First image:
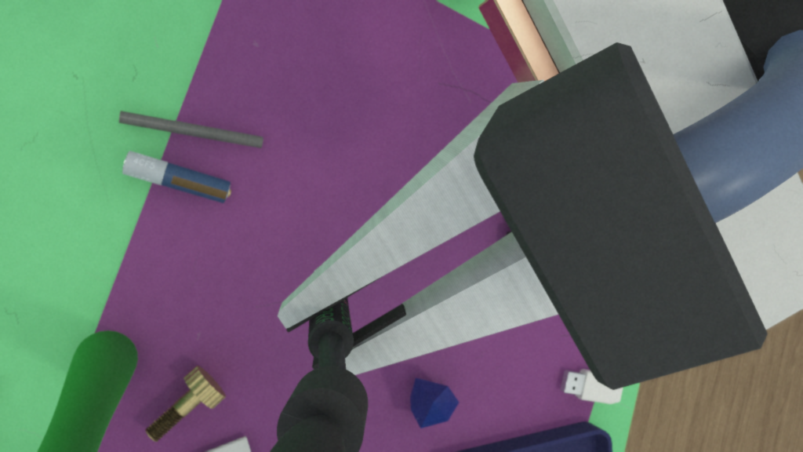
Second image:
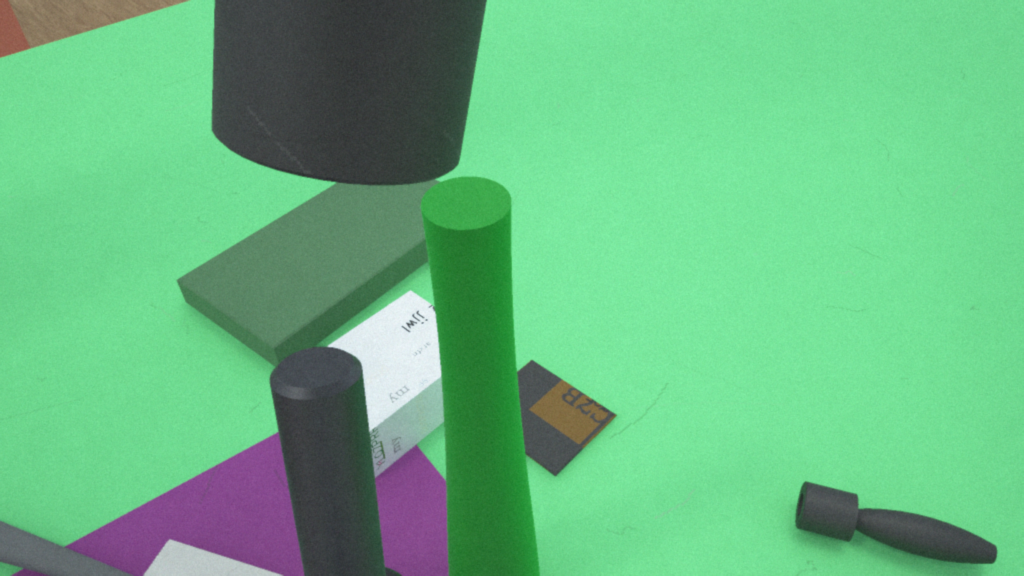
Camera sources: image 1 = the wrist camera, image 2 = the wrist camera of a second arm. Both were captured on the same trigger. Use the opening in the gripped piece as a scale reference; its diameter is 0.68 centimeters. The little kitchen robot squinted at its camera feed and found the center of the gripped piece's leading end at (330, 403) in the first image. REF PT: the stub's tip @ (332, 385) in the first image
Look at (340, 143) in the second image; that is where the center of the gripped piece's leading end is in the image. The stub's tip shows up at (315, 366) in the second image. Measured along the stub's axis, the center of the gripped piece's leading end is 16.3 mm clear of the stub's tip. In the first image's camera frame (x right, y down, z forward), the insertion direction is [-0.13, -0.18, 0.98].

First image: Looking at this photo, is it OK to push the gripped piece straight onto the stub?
Not yet. Swing the gripped piece's tail end 7° right and 9° farther from the camera, pivoting on its leading end. Shift the gripped piece 0.5 mm right and 4.1 mm farther from the camera. Then push it straight on.
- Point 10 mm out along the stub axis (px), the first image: (333, 407)
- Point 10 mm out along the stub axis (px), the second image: (295, 233)
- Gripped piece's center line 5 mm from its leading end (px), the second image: (348, 56)
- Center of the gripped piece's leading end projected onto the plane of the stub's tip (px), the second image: (366, 379)
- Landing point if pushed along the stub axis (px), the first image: (329, 367)
